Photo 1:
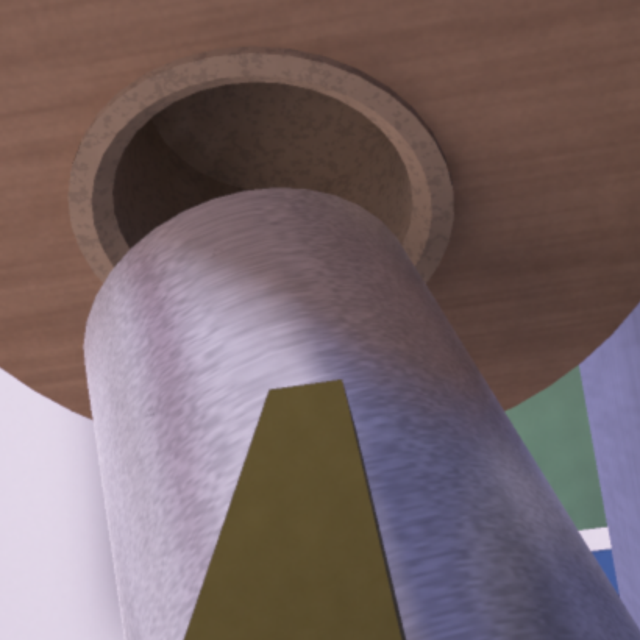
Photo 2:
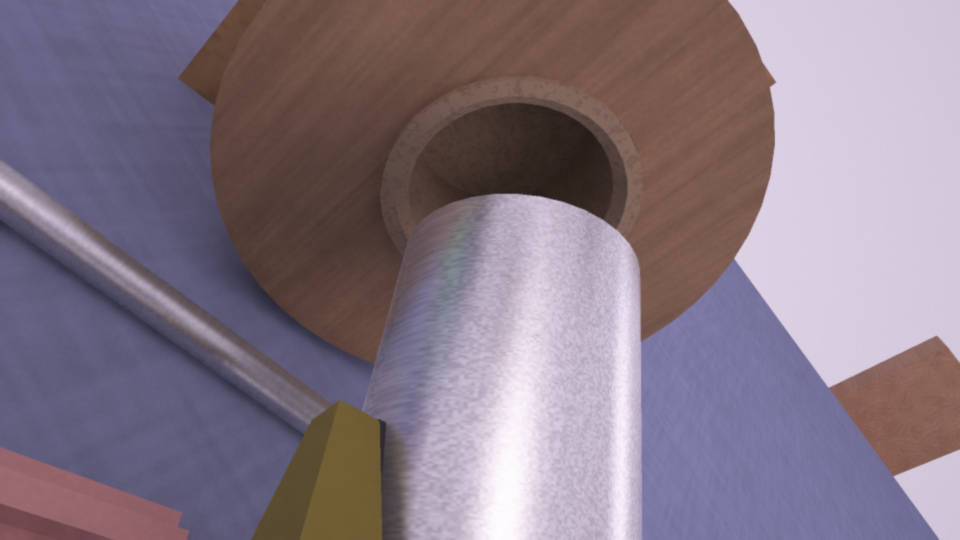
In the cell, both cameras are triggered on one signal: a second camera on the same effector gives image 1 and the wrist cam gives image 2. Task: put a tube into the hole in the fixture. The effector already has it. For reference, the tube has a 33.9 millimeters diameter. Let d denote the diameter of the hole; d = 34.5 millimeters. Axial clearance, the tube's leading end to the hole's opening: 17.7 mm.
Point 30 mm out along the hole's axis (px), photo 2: (528, 335)
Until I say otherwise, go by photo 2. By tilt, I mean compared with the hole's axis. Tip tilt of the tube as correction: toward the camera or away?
As correction, the tip should be tilted 12° away from the camera.
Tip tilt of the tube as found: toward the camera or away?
As found, the tip is tilted 12° toward the camera.
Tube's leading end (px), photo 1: (258, 333)
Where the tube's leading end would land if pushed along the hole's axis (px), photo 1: (264, 220)
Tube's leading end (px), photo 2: (520, 274)
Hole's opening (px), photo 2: (511, 204)
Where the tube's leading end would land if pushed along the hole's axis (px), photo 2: (511, 204)
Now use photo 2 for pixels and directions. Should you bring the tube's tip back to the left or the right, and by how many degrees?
The left, 12°
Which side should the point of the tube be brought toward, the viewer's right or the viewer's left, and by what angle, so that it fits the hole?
The viewer's left, 12°
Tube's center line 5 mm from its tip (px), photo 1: (269, 365)
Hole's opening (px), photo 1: (263, 220)
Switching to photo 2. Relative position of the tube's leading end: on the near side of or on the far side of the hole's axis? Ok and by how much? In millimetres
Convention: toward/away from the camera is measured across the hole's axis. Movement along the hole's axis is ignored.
Far side, 0.1 mm
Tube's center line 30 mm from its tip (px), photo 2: (493, 479)
